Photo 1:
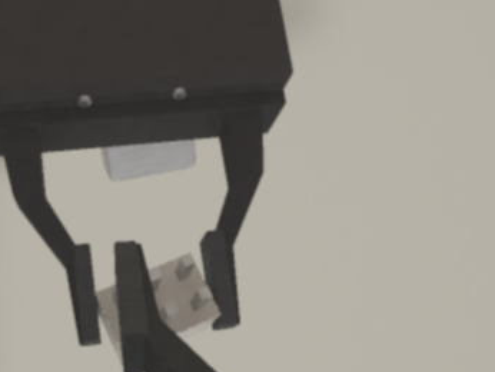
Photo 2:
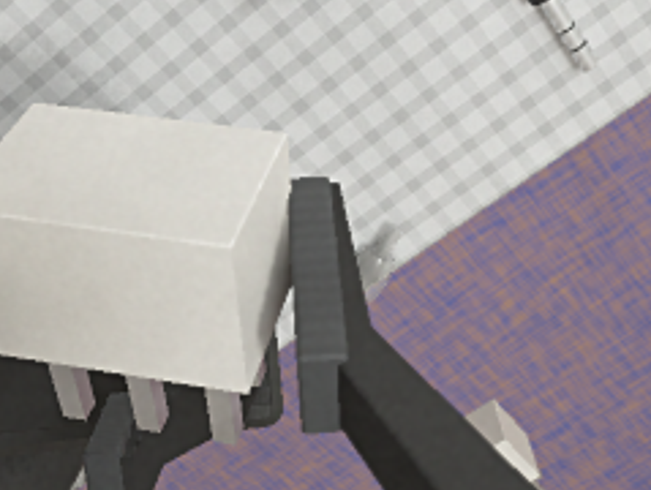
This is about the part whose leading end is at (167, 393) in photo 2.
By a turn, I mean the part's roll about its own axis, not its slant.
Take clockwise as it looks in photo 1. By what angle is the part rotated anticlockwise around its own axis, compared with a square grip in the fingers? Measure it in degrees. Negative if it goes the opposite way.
17

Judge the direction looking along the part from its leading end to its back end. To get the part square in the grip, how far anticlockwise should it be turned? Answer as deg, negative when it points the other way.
-17

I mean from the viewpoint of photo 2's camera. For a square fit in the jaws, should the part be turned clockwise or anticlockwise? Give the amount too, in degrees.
17° anticlockwise
